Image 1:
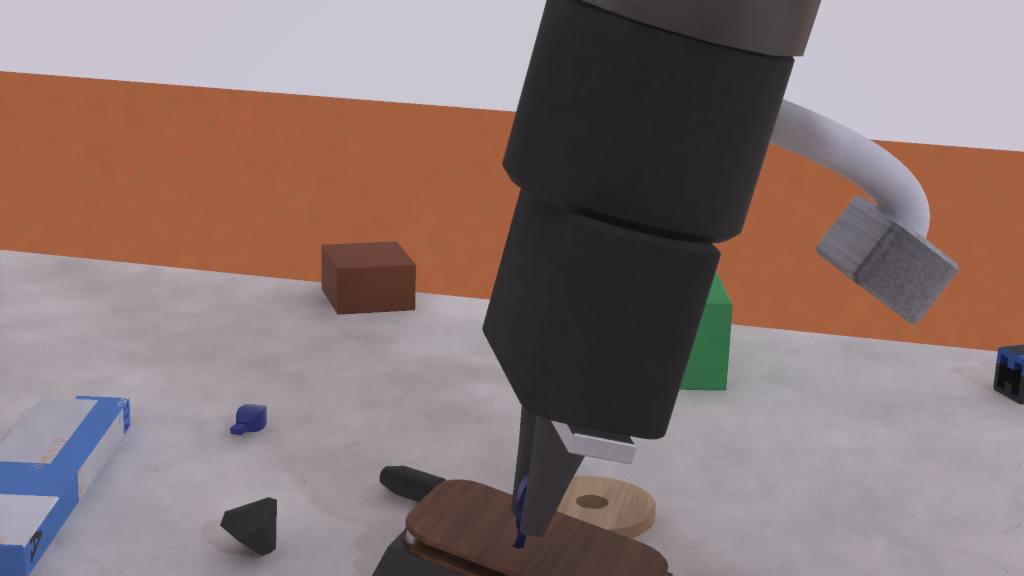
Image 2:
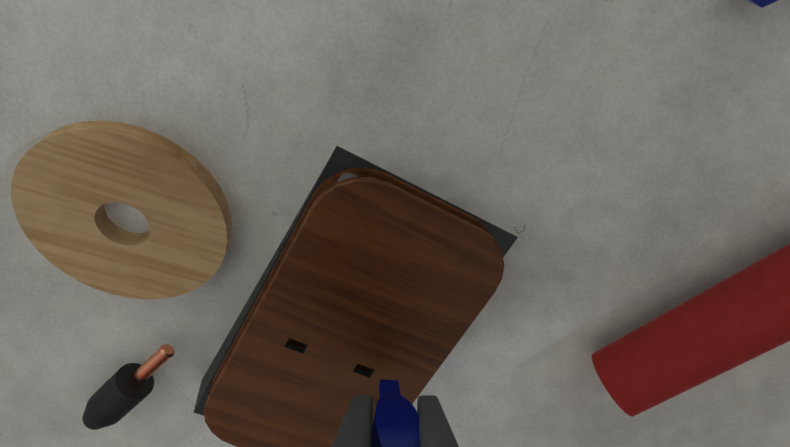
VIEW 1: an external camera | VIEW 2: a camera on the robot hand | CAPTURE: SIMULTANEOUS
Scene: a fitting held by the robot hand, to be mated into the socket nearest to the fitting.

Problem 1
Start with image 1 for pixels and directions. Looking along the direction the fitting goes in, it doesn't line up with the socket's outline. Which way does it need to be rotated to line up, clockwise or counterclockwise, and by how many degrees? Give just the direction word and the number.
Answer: clockwise 20
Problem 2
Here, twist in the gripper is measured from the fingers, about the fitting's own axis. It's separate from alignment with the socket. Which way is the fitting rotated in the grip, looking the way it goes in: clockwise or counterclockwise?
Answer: clockwise
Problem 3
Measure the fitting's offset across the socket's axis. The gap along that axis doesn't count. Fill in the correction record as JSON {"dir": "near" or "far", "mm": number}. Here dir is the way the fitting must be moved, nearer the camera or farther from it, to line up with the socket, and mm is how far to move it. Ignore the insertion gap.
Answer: {"dir": "far", "mm": 5.9}
